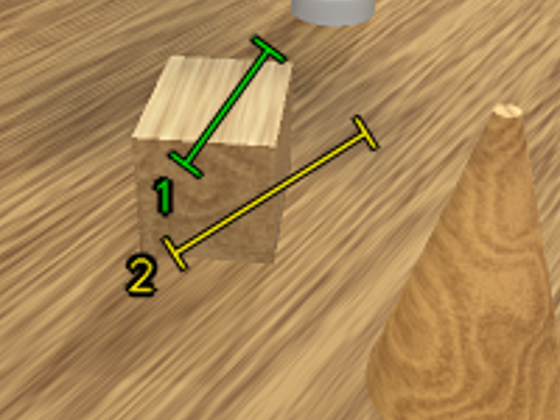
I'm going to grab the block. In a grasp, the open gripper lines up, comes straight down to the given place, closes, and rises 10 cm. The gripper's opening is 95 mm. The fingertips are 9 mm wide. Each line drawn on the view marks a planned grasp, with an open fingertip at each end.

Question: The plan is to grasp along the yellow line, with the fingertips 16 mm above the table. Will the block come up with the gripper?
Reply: No
